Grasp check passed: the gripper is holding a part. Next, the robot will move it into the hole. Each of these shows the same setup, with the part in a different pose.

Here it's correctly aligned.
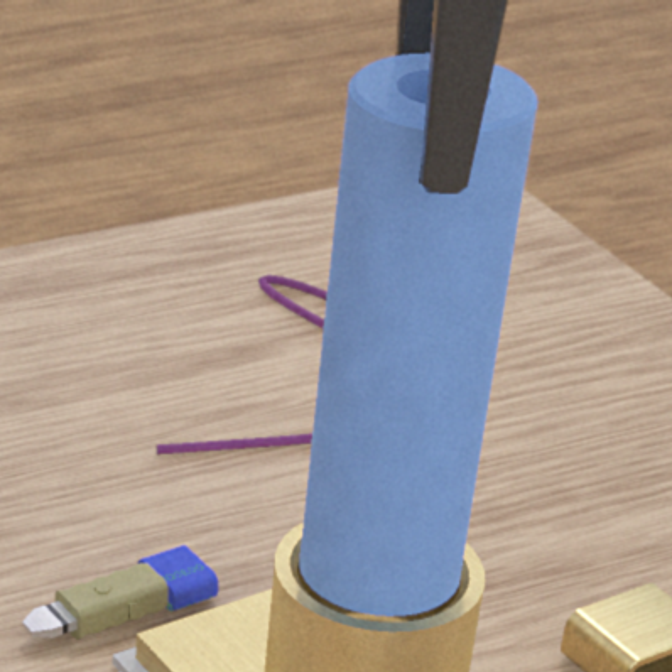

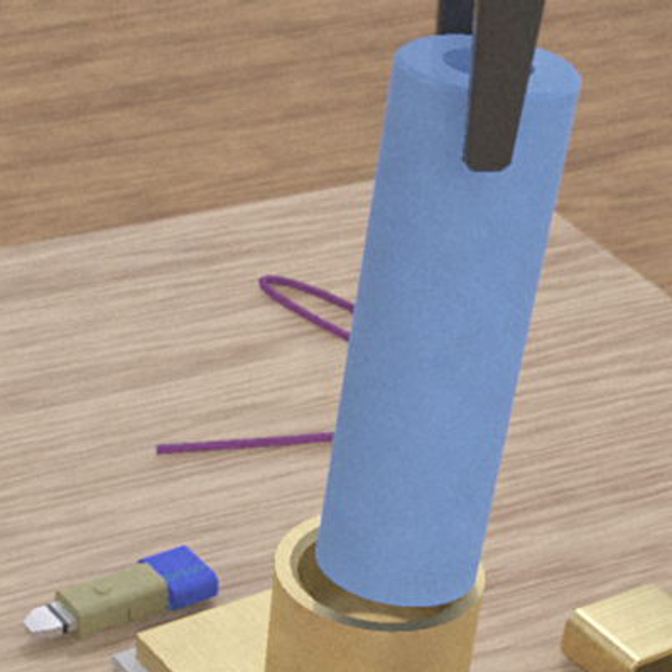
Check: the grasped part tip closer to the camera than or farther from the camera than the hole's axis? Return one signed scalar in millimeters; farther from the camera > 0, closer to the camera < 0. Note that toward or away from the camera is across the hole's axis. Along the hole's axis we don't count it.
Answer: -2
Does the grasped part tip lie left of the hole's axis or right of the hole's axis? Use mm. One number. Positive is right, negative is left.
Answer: 4
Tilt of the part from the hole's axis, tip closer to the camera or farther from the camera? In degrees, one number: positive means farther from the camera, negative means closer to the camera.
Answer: -4.5

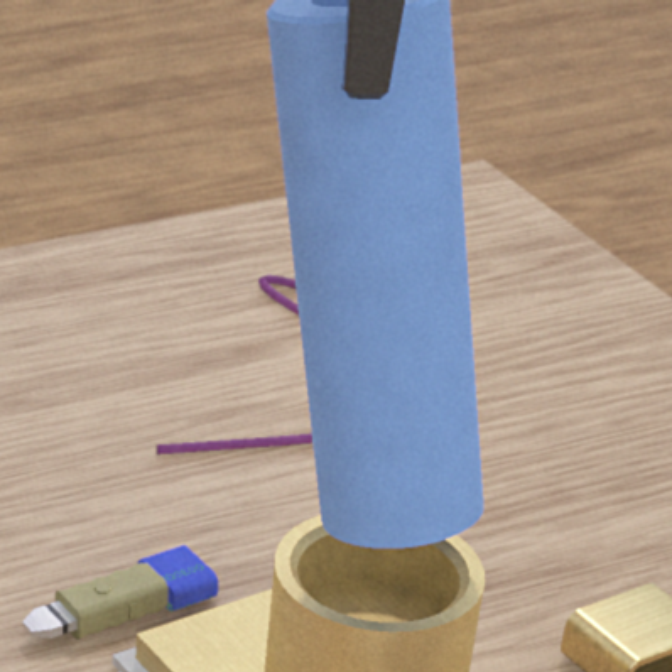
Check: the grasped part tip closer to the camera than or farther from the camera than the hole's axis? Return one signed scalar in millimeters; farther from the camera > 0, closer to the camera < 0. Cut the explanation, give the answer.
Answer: 6
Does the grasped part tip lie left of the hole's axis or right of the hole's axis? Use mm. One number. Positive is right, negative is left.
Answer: 3
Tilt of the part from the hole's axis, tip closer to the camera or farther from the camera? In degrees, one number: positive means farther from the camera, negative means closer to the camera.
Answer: -8.0

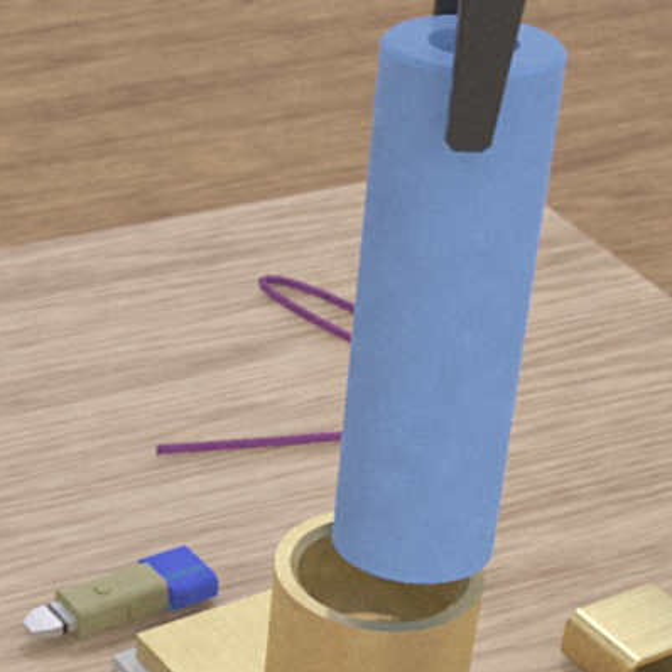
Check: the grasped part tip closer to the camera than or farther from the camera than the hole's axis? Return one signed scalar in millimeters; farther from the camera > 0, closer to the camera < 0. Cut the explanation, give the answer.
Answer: 5
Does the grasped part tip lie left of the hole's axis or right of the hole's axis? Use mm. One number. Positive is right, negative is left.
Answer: 7
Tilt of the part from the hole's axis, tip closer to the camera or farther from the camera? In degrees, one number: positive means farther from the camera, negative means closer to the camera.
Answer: -4.0

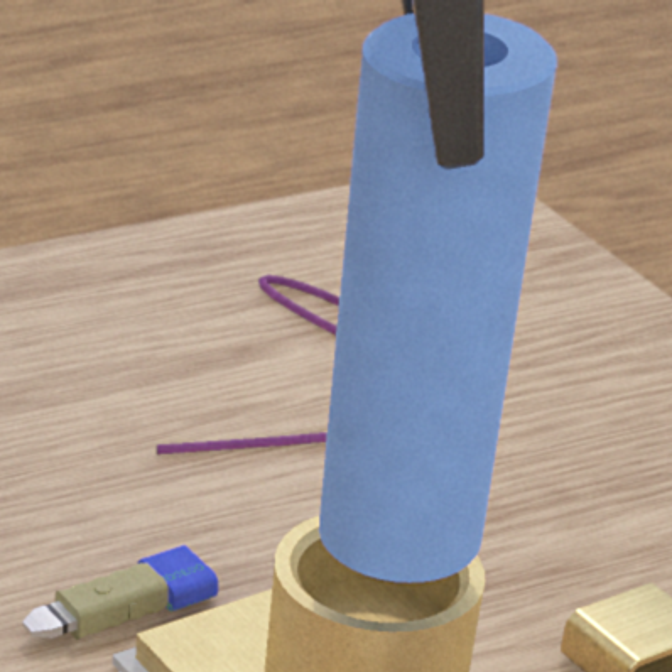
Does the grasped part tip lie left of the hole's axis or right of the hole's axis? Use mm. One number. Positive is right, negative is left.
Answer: 4
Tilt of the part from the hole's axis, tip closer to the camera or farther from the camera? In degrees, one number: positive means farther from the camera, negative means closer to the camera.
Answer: 2.5

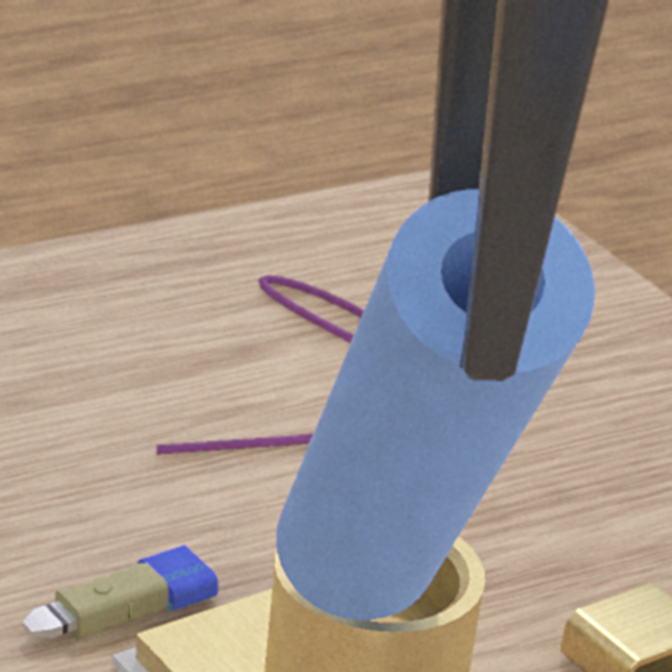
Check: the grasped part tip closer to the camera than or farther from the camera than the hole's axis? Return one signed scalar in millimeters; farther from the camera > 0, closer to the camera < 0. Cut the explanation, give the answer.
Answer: -6
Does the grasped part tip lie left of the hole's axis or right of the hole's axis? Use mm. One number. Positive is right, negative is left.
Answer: -6
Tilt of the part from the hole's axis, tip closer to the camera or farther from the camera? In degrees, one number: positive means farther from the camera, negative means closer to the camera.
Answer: 30.0
